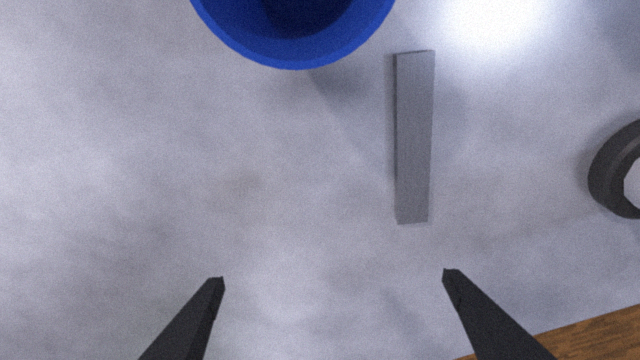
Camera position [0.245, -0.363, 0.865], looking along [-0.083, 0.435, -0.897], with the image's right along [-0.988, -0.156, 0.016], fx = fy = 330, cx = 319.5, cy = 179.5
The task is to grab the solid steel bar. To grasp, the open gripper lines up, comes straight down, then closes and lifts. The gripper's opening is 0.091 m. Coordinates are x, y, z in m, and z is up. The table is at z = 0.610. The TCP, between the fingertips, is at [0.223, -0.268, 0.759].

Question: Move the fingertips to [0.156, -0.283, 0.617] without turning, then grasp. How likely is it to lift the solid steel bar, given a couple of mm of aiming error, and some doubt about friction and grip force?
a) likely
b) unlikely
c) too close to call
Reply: a

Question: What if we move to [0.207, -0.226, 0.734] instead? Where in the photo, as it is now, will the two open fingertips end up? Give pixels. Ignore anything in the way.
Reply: [263, 308] and [430, 302]

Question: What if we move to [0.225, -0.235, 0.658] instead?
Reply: [254, 215] and [378, 211]
